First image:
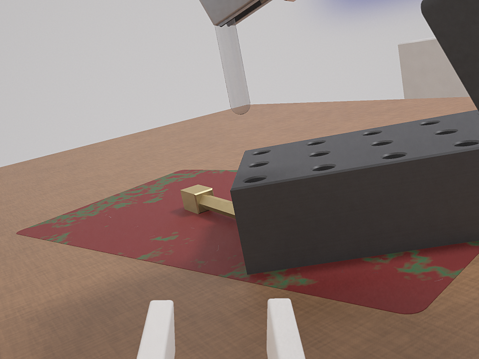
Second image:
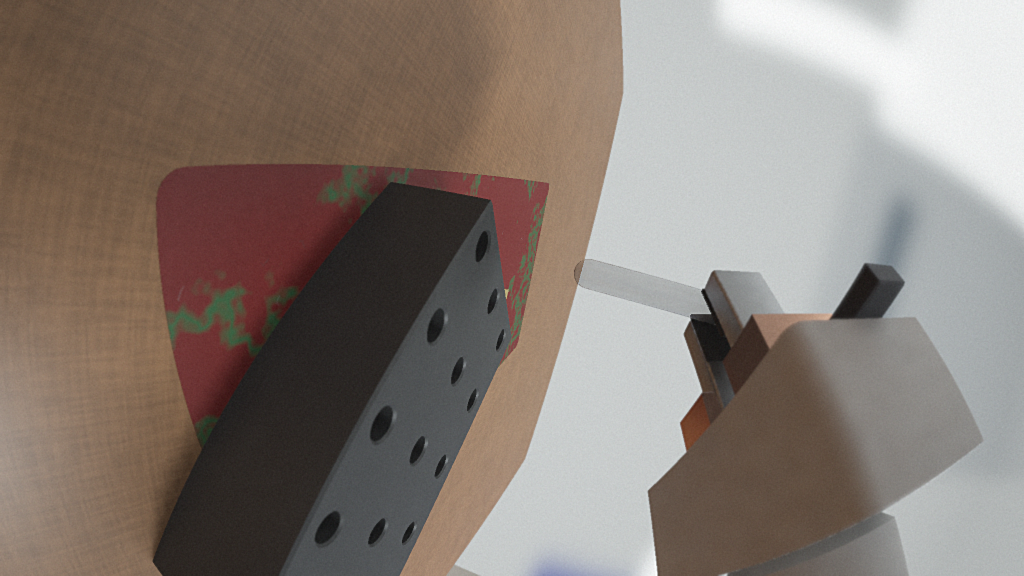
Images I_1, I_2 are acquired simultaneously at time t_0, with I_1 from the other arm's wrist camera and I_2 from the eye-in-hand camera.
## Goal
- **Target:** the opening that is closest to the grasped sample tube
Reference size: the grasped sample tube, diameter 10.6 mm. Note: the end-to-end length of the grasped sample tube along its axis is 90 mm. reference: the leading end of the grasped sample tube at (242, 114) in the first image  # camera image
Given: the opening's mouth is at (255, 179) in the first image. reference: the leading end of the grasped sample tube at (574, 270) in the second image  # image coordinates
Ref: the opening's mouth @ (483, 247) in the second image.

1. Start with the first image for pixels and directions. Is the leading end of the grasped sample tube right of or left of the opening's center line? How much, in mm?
left, 0.3 mm
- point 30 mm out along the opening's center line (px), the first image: (244, 124)
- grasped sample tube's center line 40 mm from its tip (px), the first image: (227, 36)
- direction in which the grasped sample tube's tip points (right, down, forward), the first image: [0.19, 0.95, 0.23]
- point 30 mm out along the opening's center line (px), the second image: (559, 266)
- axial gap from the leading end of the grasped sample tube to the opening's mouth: 35.4 mm
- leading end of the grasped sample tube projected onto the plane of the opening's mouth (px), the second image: (483, 246)
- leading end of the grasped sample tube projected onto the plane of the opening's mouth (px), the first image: (254, 179)
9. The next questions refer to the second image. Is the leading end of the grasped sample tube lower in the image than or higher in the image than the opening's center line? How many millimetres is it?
higher, 0.2 mm
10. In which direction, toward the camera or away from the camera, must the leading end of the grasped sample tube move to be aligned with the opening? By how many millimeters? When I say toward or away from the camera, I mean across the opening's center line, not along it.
toward, 0.2 mm
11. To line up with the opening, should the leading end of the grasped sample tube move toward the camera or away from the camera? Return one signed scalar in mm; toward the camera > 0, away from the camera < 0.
0.2
